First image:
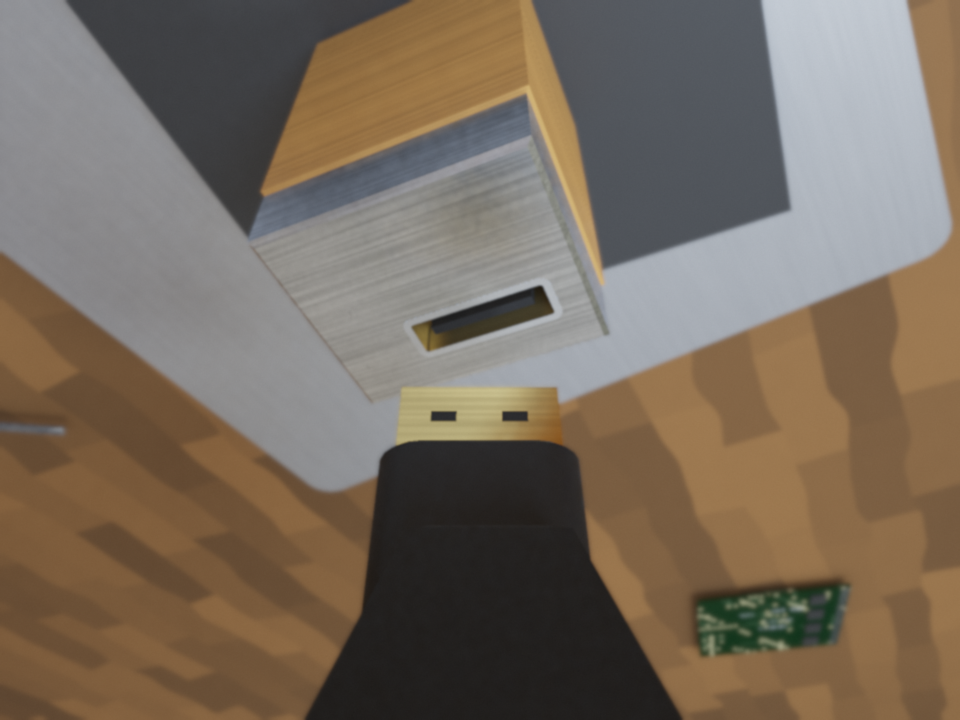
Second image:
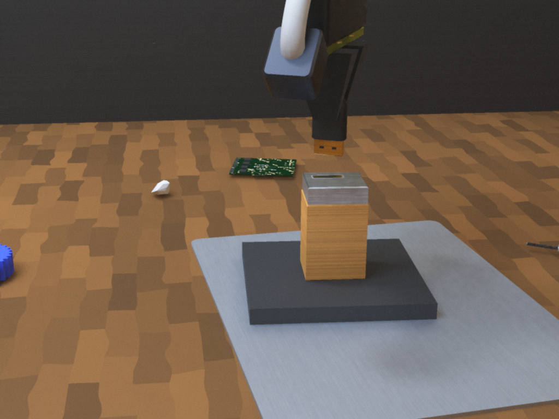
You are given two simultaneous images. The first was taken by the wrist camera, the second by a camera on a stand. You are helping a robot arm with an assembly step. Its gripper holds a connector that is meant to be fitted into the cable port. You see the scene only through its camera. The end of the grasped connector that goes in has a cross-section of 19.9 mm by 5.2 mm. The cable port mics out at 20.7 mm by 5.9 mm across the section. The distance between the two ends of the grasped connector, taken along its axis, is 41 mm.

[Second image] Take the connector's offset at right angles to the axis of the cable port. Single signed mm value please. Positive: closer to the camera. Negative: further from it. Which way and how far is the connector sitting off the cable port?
0.9
